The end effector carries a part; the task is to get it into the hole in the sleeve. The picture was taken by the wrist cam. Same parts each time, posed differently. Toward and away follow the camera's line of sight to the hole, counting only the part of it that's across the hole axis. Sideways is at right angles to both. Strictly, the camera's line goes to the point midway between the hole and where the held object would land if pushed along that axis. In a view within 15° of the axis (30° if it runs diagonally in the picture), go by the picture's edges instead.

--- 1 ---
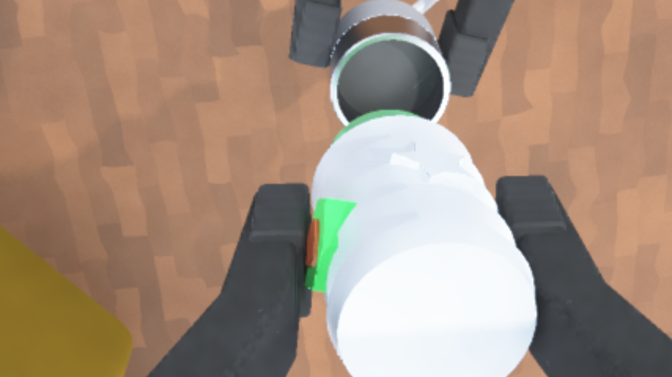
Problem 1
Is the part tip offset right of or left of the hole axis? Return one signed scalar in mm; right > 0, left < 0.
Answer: -3.5
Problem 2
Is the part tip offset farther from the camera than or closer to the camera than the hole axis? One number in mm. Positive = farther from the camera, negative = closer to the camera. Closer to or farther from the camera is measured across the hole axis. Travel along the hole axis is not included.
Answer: 2.5
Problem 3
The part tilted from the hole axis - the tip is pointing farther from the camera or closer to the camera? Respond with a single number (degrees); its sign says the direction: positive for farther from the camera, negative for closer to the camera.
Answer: 1
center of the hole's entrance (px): x=390, y=91
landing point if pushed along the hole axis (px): x=376, y=105

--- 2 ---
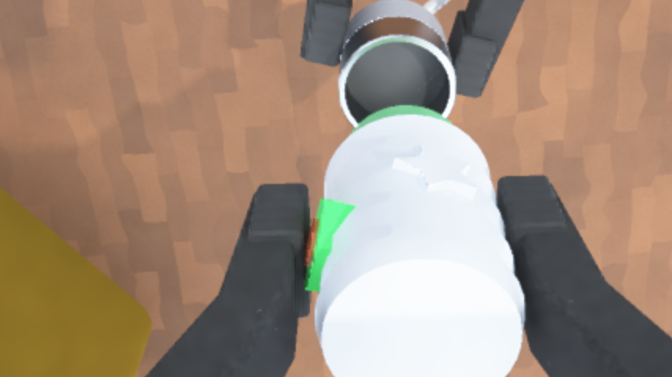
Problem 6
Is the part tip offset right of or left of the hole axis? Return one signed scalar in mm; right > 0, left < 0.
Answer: 0.0
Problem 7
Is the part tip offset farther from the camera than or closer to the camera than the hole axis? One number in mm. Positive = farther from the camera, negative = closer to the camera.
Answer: 0.0
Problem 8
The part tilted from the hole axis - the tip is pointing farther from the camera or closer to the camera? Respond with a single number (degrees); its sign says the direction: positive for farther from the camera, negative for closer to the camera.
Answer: 0
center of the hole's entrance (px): x=397, y=92
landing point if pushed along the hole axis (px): x=397, y=91

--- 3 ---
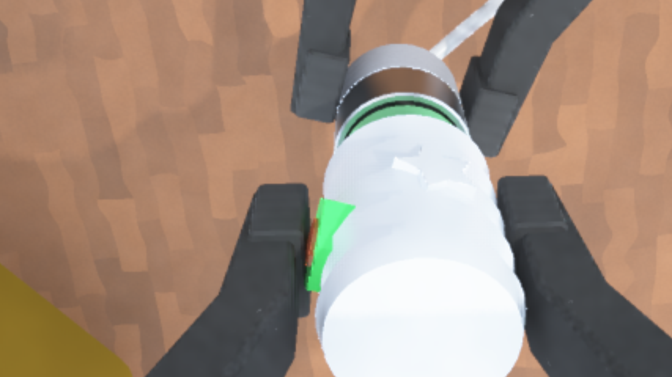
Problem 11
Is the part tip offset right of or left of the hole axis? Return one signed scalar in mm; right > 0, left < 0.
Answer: 0.0
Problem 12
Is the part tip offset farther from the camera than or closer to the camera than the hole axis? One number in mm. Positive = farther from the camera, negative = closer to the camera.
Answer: 0.0
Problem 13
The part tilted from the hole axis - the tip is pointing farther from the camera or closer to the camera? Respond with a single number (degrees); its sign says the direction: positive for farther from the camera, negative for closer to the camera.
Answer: 0
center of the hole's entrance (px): x=403, y=156
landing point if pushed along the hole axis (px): x=403, y=156

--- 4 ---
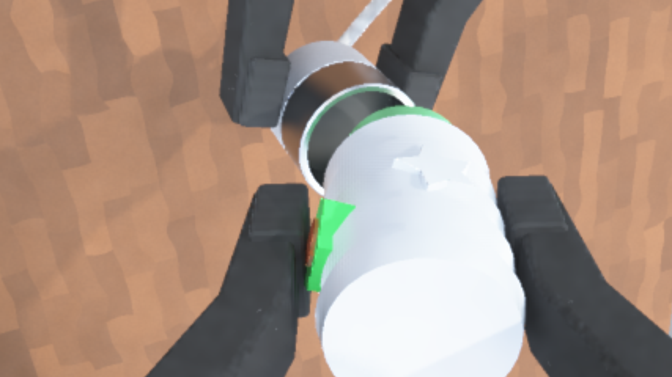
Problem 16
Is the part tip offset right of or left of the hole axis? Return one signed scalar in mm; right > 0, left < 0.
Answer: 3.9
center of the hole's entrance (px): x=363, y=146
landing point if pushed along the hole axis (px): x=382, y=136

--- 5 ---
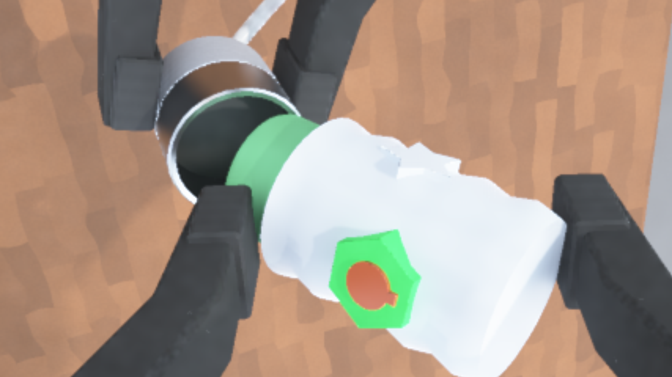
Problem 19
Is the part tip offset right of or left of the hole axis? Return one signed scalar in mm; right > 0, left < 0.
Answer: 2.7
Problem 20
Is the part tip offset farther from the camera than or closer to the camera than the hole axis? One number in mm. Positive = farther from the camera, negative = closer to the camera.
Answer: 2.0
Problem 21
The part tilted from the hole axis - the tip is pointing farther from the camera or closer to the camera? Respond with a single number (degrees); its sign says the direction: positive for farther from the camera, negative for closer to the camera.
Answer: -17
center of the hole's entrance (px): x=240, y=154
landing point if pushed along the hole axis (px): x=258, y=156

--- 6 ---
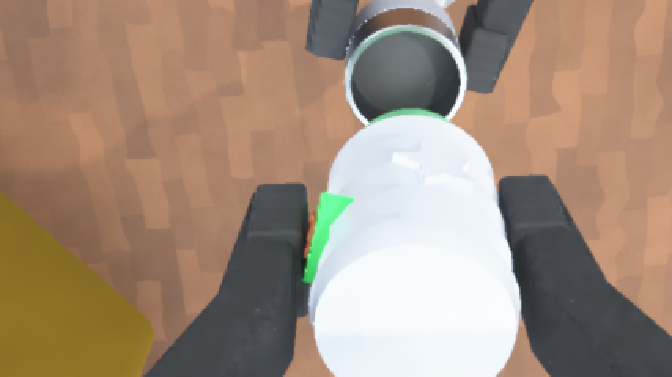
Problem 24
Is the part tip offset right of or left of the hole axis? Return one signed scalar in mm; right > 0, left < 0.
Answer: -0.5
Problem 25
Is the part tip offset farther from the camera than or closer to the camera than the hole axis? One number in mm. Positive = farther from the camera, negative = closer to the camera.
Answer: 5.4
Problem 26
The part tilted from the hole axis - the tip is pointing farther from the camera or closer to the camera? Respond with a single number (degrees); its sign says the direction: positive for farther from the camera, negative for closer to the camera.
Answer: 1
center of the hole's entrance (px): x=405, y=84
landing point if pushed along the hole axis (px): x=405, y=109

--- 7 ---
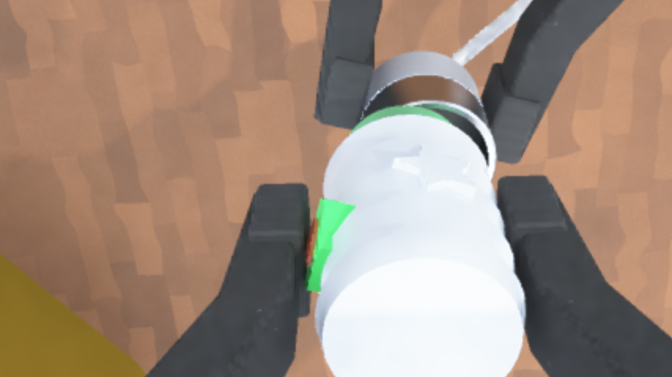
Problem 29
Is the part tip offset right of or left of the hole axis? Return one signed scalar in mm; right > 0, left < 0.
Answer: -4.3
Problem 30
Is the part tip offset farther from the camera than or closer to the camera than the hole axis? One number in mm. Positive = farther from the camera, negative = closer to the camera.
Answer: -2.4
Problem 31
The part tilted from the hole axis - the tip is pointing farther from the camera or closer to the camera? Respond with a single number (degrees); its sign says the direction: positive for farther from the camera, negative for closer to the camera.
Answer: 0
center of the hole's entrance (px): x=427, y=163
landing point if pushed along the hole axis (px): x=402, y=155

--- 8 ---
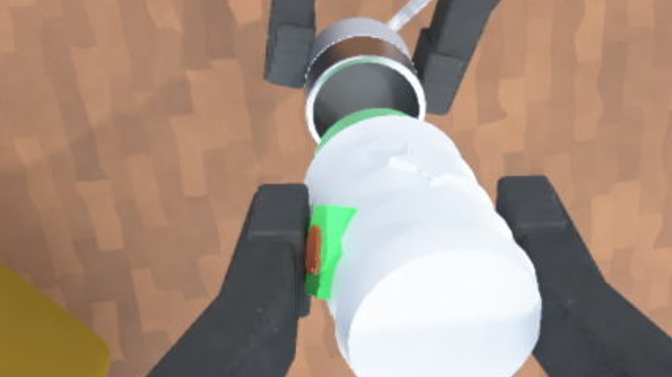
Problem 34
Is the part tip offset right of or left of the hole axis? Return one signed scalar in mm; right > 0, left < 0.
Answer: -0.8
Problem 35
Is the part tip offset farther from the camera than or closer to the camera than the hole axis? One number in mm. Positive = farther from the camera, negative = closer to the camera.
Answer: -1.9
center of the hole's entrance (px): x=366, y=113
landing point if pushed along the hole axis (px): x=360, y=105
